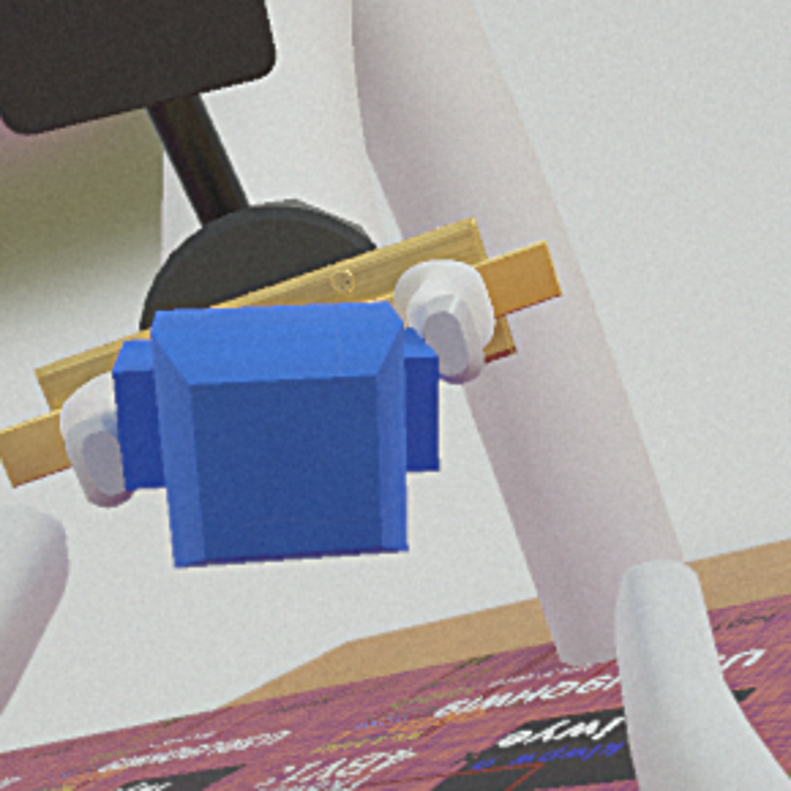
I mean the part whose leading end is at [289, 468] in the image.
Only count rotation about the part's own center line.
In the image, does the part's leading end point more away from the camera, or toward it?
toward

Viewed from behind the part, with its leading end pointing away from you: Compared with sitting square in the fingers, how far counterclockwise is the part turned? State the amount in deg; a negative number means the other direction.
17

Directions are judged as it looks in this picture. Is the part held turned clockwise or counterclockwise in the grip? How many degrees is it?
clockwise, 17 deg

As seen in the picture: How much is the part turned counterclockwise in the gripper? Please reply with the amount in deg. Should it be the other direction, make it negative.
-17
